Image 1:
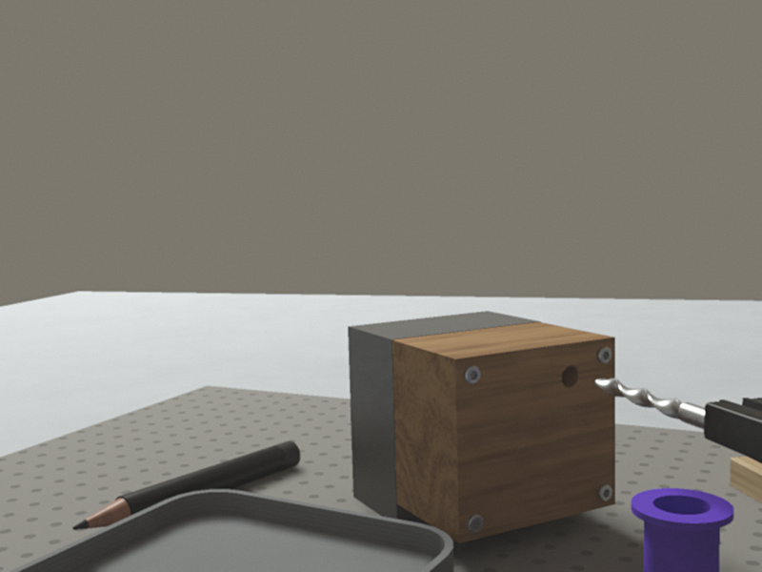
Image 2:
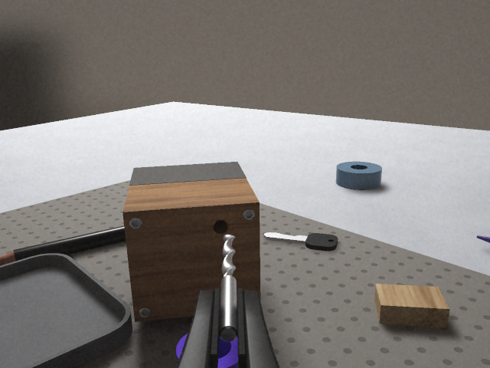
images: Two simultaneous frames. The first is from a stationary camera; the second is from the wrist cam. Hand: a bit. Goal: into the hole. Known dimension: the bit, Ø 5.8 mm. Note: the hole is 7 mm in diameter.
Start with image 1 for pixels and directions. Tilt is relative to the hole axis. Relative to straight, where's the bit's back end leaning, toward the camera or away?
It's leaning toward the camera.
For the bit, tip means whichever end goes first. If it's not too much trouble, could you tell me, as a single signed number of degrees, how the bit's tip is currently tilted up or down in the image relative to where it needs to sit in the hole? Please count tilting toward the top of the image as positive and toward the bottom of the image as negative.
+3°
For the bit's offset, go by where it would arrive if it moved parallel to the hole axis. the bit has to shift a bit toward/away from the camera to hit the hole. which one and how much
toward, 2.4 mm
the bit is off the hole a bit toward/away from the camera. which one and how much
away, 2.4 mm
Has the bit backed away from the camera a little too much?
Yes
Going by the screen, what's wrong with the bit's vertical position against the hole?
It's high
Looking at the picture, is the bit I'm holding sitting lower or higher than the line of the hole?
higher
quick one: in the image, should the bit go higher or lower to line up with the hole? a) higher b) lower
b
